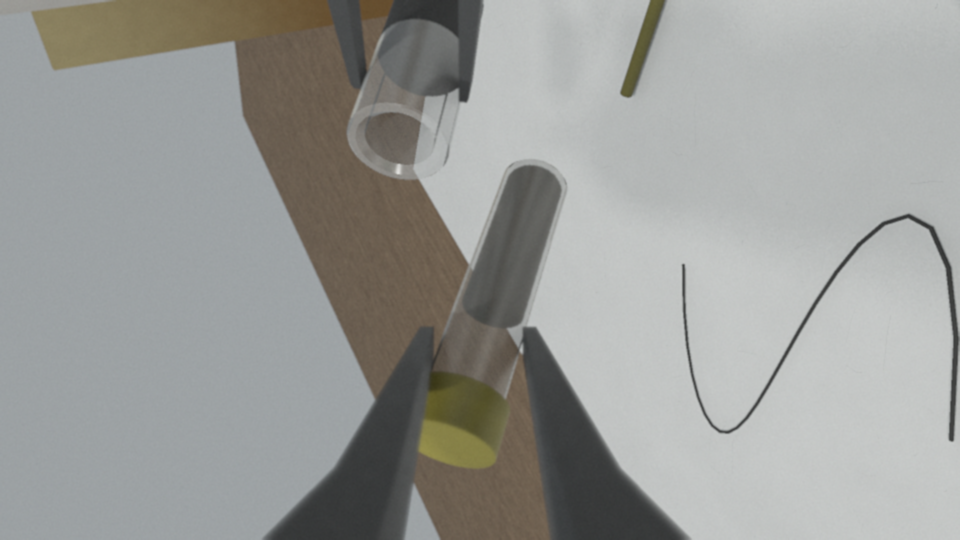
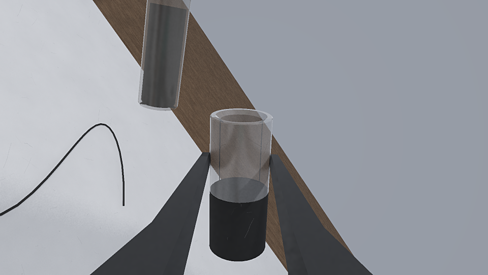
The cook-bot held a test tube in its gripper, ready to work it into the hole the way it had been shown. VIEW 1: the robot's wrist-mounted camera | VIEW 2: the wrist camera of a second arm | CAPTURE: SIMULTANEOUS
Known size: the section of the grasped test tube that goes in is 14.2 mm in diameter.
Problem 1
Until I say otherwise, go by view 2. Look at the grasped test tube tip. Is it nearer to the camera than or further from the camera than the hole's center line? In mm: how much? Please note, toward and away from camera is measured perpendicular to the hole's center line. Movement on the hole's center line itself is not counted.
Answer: further, 7 mm
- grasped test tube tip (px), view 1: x=536, y=180
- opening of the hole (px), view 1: x=397, y=144
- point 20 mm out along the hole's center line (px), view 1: x=376, y=214
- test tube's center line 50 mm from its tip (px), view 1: x=468, y=379
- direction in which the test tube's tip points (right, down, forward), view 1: [0.28, -0.77, 0.57]
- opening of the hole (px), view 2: x=241, y=115
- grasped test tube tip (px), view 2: x=157, y=105
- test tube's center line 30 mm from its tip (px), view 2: x=167, y=20
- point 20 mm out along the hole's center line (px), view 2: x=243, y=58
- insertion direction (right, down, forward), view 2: [-0.03, 0.95, 0.30]
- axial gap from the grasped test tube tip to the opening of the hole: 2 mm
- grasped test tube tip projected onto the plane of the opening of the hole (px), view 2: x=157, y=110
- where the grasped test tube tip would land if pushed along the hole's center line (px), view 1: x=536, y=175
